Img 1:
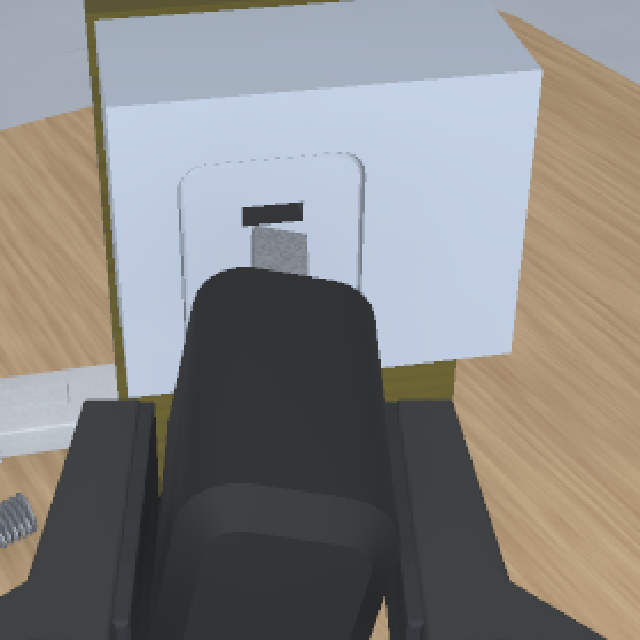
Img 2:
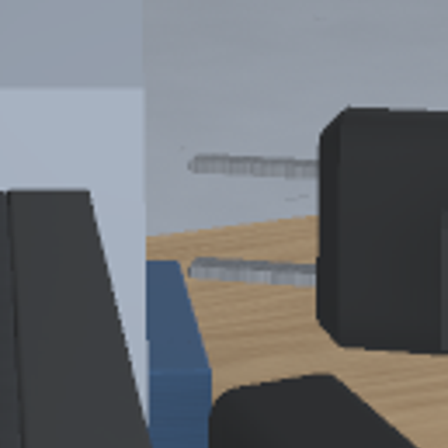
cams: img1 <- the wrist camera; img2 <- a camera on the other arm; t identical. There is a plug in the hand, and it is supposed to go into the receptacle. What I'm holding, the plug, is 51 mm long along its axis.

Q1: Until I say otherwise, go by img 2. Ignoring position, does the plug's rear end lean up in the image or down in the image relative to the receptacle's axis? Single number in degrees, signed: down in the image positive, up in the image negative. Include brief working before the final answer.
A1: Tip at (191, 214)
20 mm back along its center line: (358, 225)
If it were straight, that would be at (357, 216)
The difference has a component of 8.9 px down in the image
At about 8.46 px/mm, that's 8.9 / 8.46 = 1.1 mm
Its rear end leans asin(1.1 / 20) = 3° that way, so its tip points up in the image
Final answer: +3

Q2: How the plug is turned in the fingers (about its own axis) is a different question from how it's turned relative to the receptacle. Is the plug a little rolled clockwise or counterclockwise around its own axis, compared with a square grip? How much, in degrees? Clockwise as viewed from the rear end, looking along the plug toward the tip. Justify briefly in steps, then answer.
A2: Across its tip, its midline runs from (190, 273) to (192, 156)
Square in the fingers, that would run from (192, 269) to (190, 159)
So it's rolled about 11° clockwise
Final answer: Clockwise, 11°

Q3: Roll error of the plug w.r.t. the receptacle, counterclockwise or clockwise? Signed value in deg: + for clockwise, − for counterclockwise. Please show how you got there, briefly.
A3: Across its tip, its midline runs from (190, 273) to (192, 156)
Matched to the receptacle, that would run from (192, 269) to (190, 159)
So it's rolled about 12° clockwise
Final answer: +12

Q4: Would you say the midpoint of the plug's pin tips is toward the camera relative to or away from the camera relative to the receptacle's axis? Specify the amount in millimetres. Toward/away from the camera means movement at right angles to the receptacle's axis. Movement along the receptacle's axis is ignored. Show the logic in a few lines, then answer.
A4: Img 2: tip at (191, 214), receptacle at (144, 220)
Img 1: tip at (268, 276), receptacle at (273, 257)
Let g be the gap along the axis, d the offset away from img 2's camera, and s the offset downward in img 2
s ≈ -0.7 mm
In img 2 it looks 5.7 mm out along the axis: 1.0 g = 5.7
In img 1 it looks -1.2 mm across the axis (right is positive): 0.83 d - 0.56 s = -1.2
Solving: g = 5.7 mm, d = -1.9 mm
Final answer: Toward, 1.9 mm

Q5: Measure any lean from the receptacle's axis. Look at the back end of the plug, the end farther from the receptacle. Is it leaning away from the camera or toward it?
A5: Toward it

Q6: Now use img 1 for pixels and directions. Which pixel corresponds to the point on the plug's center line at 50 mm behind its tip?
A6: (268, 619)

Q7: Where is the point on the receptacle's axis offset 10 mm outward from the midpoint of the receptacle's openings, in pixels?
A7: (287, 306)

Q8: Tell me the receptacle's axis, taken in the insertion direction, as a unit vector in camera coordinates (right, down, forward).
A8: [-0.17, -0.50, 0.85]

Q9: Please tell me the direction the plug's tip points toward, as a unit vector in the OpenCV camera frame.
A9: [0.00, -0.50, 0.86]

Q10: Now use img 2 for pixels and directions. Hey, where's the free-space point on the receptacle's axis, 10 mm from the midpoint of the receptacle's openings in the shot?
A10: (226, 220)

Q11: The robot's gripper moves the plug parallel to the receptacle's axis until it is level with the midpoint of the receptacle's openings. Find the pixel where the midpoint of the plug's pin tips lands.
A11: (144, 214)

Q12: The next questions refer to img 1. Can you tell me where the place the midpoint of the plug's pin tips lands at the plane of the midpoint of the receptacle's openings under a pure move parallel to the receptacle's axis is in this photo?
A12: (260, 249)
